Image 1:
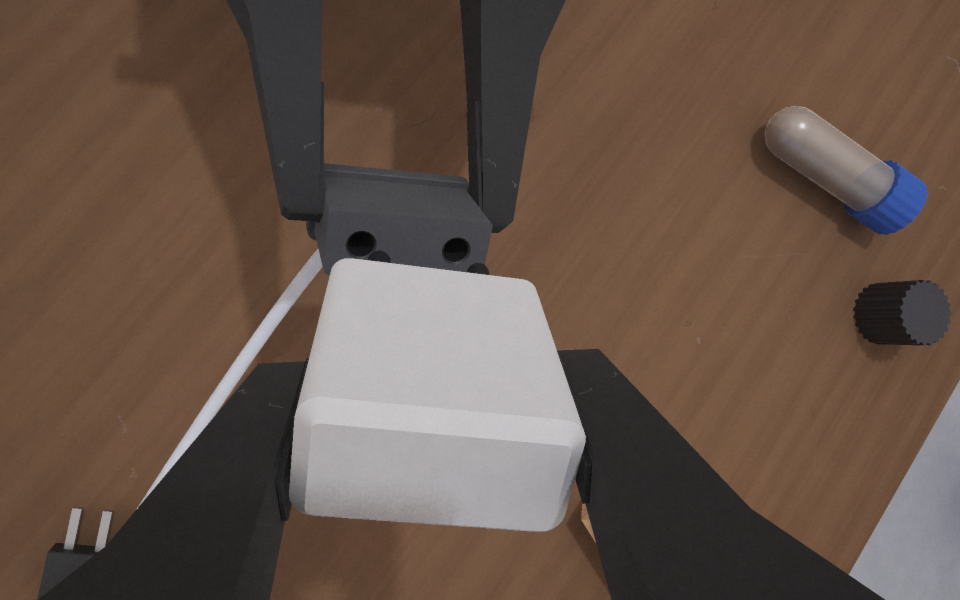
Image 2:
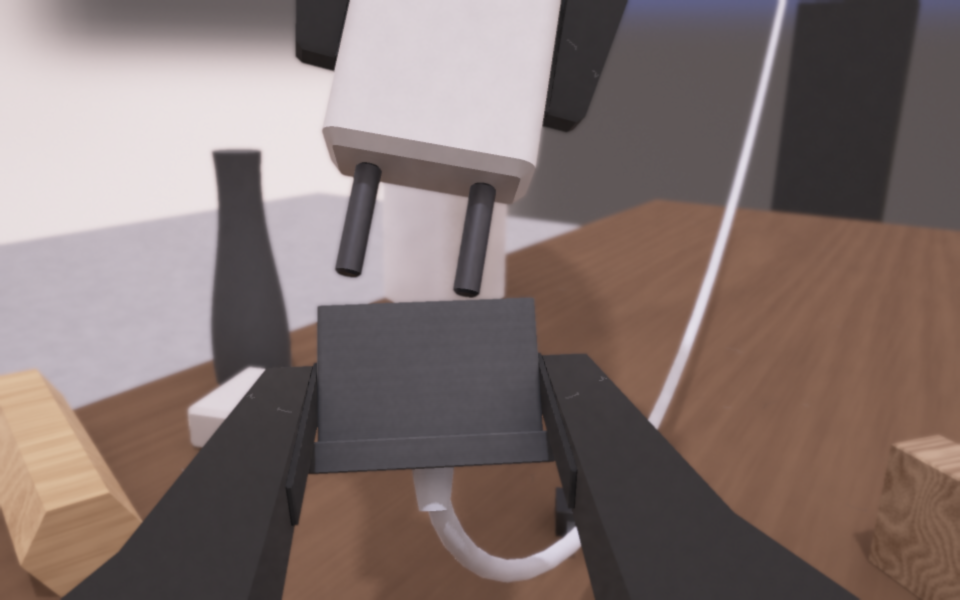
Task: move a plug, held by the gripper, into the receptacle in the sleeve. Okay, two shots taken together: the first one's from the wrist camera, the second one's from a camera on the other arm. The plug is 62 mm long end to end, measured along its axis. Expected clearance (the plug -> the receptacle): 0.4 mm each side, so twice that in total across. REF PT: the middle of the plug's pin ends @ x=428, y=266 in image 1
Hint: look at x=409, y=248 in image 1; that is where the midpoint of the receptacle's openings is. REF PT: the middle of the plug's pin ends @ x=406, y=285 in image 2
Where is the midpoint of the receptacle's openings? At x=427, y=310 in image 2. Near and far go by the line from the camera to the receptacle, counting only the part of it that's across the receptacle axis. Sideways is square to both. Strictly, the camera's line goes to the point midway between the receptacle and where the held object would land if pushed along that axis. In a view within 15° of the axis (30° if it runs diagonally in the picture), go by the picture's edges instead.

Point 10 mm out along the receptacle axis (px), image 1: x=420, y=270
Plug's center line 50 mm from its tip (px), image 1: x=435, y=418
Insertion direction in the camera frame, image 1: [-0.28, -0.46, 0.84]
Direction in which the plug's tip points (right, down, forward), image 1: [-0.08, -0.44, 0.89]
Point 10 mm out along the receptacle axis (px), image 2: x=424, y=248
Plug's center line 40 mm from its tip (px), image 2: x=448, y=60
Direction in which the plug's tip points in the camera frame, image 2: [-0.15, 0.96, -0.22]
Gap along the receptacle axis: 4.6 mm
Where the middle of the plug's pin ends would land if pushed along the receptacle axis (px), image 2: x=407, y=313
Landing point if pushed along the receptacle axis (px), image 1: x=423, y=256
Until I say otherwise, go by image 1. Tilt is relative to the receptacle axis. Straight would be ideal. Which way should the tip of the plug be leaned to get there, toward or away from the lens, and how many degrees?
Toward the lens, 6.7°
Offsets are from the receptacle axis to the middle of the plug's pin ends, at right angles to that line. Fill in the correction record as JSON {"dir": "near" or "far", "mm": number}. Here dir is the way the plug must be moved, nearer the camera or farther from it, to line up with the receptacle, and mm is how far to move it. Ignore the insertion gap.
{"dir": "near", "mm": 3.0}
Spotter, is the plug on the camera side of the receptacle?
No
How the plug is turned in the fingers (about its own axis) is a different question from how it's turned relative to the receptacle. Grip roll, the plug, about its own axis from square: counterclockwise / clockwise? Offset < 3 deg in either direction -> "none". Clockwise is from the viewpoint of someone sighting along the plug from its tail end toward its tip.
Clockwise
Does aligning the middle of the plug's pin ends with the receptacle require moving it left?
Yes
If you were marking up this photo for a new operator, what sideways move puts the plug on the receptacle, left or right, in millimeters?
Left, 1.8 mm
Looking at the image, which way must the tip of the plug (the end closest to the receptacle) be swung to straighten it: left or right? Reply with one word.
left
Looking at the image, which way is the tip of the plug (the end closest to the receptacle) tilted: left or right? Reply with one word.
right
